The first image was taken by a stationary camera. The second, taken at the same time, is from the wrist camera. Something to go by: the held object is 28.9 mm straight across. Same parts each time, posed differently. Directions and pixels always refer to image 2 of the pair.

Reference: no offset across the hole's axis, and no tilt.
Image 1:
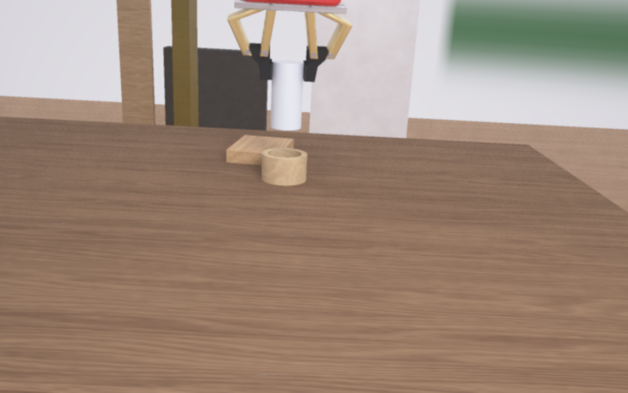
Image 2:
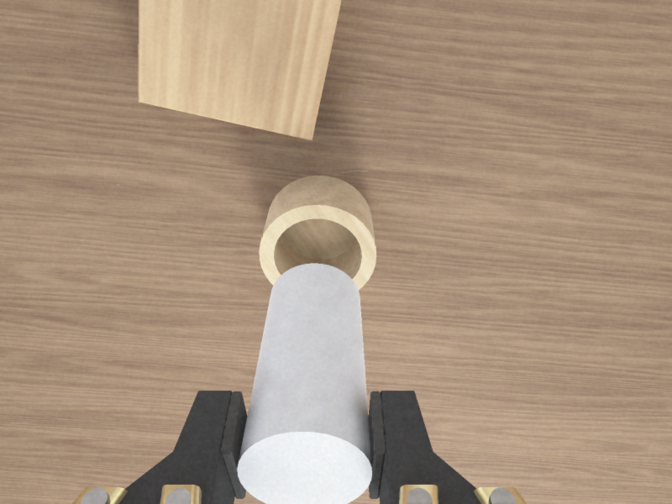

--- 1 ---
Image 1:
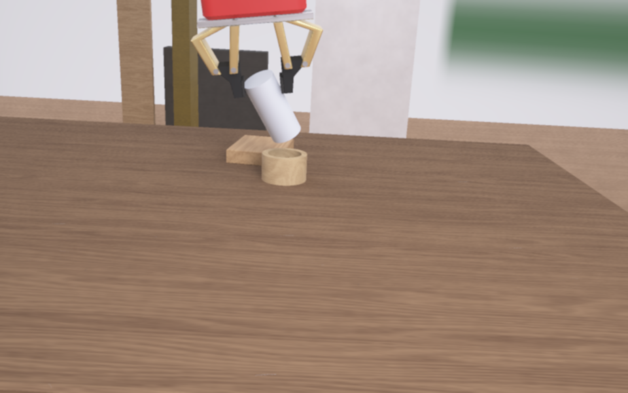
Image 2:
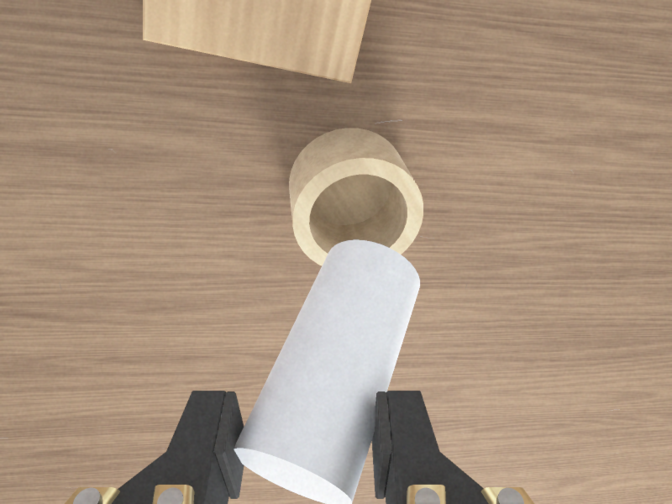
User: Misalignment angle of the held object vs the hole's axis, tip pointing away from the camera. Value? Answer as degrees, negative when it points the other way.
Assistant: -8
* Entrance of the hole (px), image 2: (358, 219)
